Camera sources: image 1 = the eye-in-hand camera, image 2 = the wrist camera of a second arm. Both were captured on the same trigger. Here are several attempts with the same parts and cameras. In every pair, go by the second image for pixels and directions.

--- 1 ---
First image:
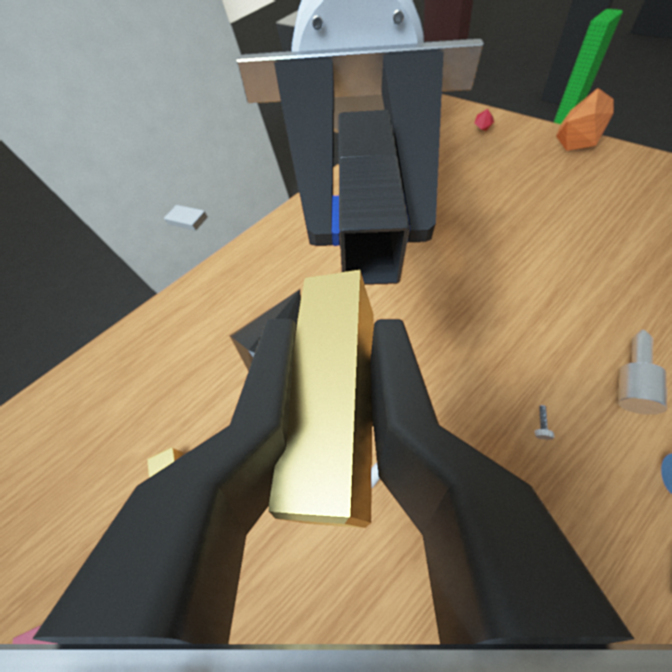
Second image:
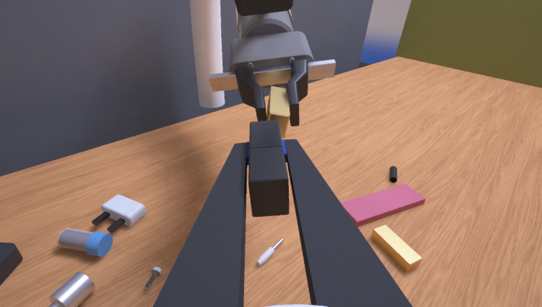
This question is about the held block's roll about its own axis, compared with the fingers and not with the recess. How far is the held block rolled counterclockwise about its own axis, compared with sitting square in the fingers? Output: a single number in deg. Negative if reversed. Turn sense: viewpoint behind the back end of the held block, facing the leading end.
15.9
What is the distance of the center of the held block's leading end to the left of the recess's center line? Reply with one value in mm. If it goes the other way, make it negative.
-8.5
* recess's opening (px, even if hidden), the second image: (265, 136)
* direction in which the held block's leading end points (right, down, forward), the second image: [-0.02, 0.54, -0.84]

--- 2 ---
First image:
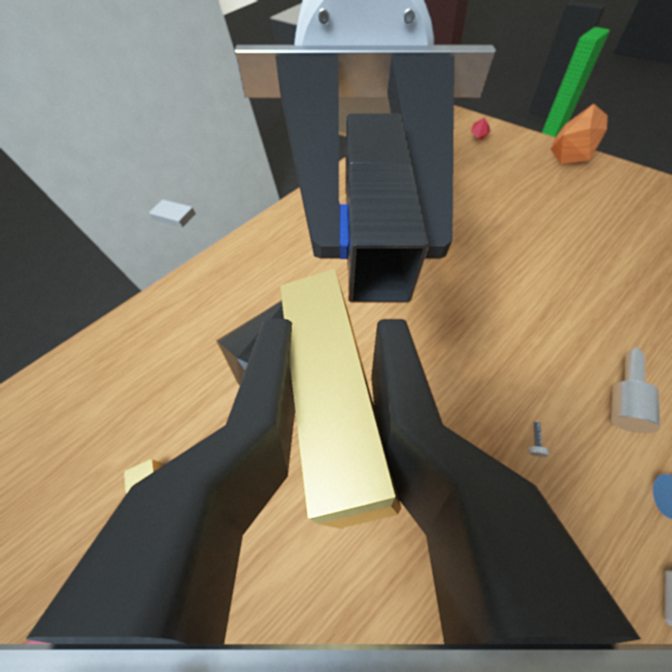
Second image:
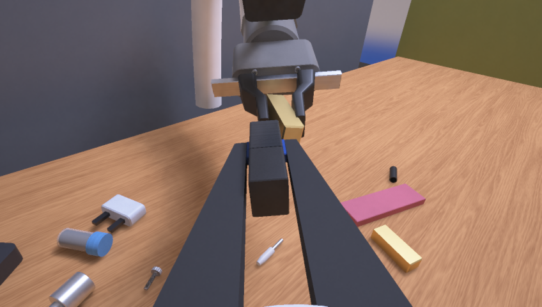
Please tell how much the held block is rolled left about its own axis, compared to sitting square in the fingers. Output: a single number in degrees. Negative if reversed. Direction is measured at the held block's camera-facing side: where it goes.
-13.0
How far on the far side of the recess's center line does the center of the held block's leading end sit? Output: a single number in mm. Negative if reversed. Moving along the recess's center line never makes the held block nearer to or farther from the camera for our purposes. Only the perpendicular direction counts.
6.2
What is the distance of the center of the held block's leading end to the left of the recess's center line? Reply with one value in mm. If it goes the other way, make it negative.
-16.5
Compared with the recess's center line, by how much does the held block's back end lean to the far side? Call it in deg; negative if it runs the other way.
-4.8
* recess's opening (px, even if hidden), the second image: (265, 136)
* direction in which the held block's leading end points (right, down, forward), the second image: [0.24, 0.56, -0.79]

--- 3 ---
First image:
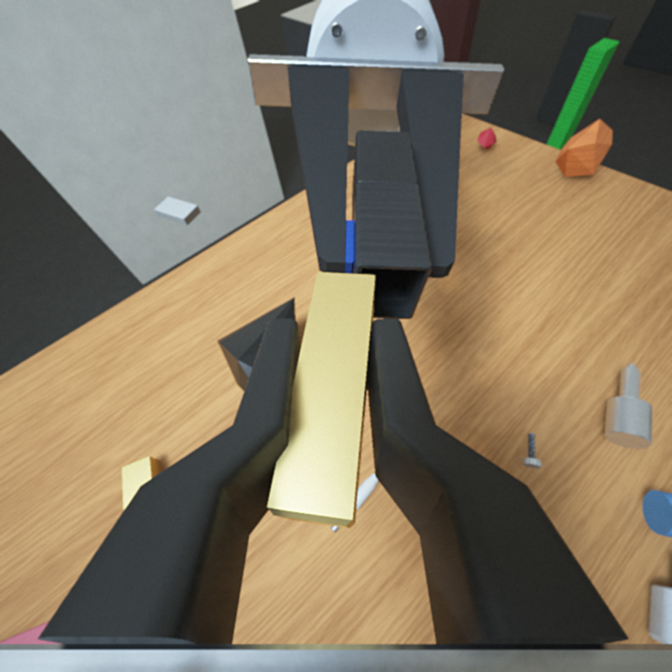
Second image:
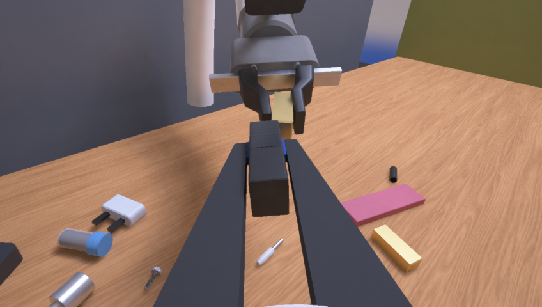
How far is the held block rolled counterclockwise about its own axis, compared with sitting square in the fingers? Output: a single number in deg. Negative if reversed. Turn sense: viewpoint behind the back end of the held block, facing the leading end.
4.3
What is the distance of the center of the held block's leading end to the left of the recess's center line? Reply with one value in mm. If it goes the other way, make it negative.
-10.3
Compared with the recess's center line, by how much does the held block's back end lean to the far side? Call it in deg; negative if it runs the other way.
0.8
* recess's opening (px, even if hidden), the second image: (265, 136)
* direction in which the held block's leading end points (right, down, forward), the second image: [-0.05, 0.53, -0.85]

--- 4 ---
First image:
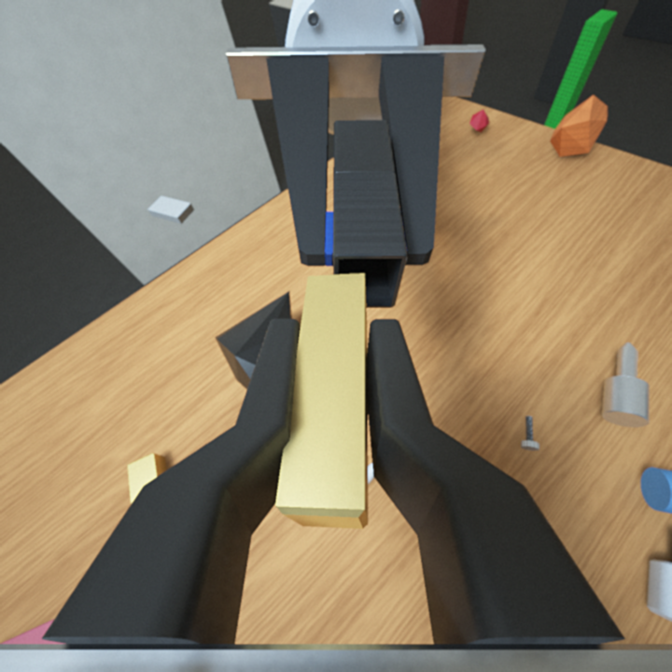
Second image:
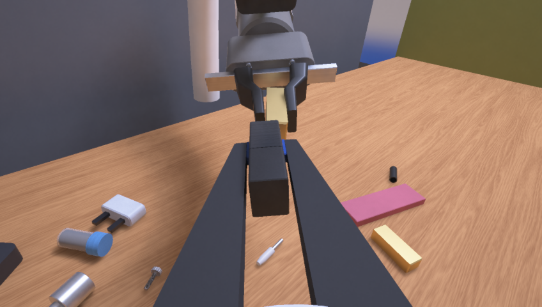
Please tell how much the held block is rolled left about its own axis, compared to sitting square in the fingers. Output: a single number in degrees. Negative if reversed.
-6.4
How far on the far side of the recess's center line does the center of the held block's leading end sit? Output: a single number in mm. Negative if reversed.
1.3
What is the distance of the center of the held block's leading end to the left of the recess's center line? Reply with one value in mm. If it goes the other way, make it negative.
-7.1
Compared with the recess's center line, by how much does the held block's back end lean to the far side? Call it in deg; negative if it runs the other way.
-5.4
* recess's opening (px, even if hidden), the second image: (265, 136)
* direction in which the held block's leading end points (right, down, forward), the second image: [0.01, 0.61, -0.79]
